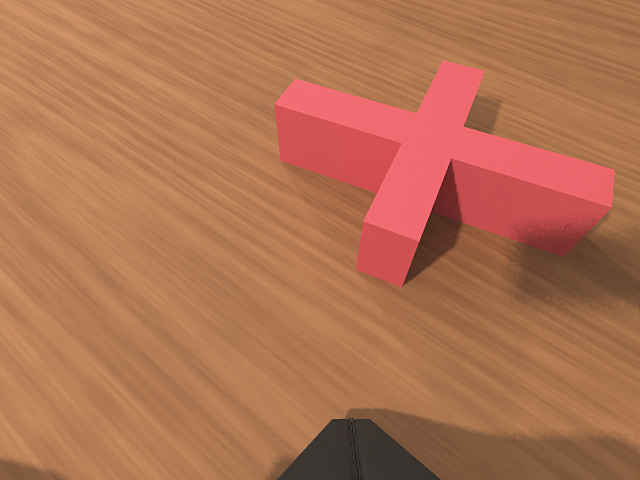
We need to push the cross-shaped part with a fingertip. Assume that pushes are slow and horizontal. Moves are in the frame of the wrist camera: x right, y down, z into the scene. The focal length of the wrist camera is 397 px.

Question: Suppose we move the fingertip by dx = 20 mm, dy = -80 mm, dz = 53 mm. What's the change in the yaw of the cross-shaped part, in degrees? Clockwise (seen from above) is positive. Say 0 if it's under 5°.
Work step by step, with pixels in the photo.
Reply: The push goes from (351, 423) to (386, 195).
In the photo, it goes mostly up.
The center of mass is at (424, 164). Projected to the push's height, it's at (419, 179).
The push's line passes left of the center of mass.
Pushing up, left of the center of mass, turns it clockwise.
Answer: 8

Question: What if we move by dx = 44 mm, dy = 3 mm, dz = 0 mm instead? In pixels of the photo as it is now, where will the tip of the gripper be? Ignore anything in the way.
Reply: (488, 433)

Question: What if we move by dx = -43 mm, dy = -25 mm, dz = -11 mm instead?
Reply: (206, 357)
